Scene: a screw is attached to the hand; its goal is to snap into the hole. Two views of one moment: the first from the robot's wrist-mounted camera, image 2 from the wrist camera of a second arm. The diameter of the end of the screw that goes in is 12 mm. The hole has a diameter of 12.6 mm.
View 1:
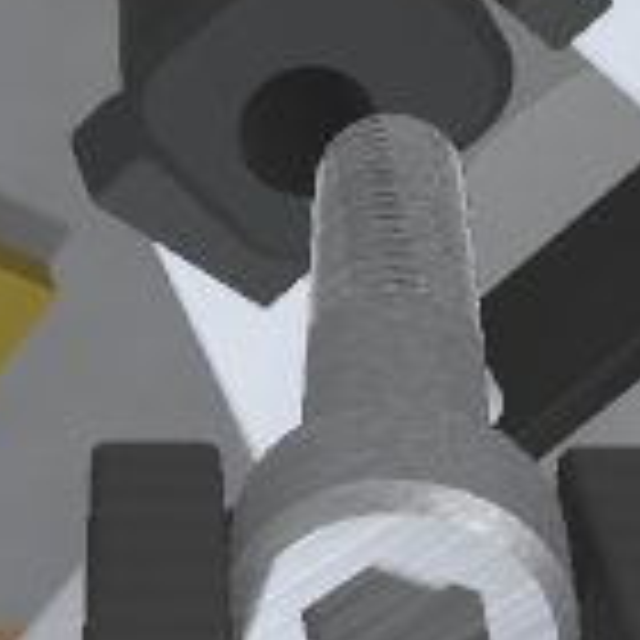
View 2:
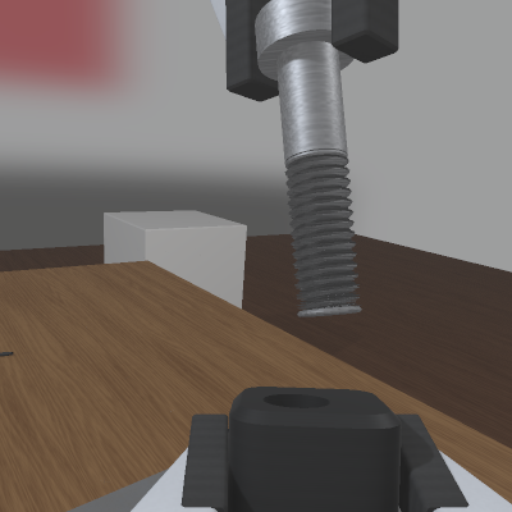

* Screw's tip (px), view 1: (391, 179)
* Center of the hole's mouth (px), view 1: (308, 132)
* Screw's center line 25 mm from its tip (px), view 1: (393, 336)
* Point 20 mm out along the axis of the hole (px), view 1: (335, 234)
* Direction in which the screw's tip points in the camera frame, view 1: [0.13, -0.39, 0.91]
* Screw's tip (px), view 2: (329, 314)
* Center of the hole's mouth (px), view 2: (296, 400)
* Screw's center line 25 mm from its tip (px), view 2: (317, 180)
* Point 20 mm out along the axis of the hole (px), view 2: (299, 293)
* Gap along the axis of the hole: 1.6 cm
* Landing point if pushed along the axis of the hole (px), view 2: (326, 402)
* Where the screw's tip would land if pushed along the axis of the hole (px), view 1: (364, 100)

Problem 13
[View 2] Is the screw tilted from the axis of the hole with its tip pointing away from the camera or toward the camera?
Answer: Toward

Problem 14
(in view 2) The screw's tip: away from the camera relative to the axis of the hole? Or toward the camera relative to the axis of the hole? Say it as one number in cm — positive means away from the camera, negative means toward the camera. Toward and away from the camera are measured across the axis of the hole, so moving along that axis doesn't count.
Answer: -0.1

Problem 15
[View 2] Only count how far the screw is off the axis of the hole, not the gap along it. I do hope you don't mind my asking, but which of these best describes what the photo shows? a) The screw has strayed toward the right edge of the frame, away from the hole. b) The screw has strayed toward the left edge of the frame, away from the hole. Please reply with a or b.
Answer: a

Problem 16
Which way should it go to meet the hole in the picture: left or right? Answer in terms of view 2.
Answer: Left

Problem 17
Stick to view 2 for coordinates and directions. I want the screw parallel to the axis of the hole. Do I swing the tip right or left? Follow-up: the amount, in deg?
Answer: 6° left
